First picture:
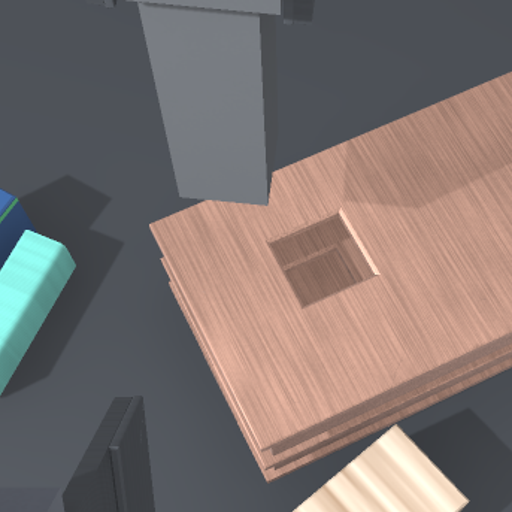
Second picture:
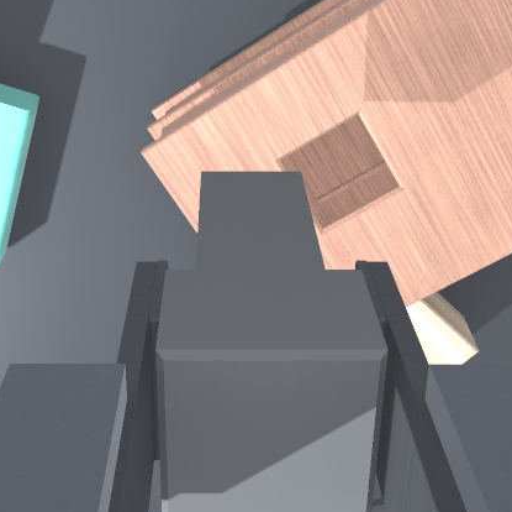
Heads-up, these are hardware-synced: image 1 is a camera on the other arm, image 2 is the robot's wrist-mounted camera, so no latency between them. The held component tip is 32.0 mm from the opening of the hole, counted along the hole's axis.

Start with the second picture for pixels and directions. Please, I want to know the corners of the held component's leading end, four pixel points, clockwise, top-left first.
(207, 175), (294, 175), (291, 255), (207, 255)
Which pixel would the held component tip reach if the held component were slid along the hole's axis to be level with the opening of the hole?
(247, 163)
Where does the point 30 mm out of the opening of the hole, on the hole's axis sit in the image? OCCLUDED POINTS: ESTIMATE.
(355, 224)
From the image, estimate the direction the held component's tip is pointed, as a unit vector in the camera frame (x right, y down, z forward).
[0.01, -0.46, 0.89]
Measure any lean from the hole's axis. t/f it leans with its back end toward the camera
true
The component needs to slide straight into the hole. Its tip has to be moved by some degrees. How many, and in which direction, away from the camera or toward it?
2 degrees, toward the camera.
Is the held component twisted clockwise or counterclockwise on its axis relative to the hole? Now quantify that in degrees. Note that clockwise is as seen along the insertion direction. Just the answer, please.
32° clockwise
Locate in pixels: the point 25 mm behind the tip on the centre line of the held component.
(254, 264)
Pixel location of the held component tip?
(250, 216)
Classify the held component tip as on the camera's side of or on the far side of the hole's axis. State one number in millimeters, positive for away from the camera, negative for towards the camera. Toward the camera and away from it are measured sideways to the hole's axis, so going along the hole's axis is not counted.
-7.3
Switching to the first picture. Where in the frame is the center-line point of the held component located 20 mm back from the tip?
(223, 106)
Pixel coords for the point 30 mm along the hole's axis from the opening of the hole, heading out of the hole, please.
(324, 192)
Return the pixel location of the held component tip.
(230, 168)
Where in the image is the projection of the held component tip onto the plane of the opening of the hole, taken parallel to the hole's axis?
(240, 240)
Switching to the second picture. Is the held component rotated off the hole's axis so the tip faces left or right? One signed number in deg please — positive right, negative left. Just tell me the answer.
-1
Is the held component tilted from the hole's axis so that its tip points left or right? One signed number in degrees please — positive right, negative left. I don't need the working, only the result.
-1
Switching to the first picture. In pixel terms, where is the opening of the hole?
(322, 256)
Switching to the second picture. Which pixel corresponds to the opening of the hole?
(340, 174)
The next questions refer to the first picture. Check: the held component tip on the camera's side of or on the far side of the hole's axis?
far side
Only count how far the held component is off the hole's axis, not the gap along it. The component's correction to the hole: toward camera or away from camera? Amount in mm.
Toward camera, 6.4 mm.
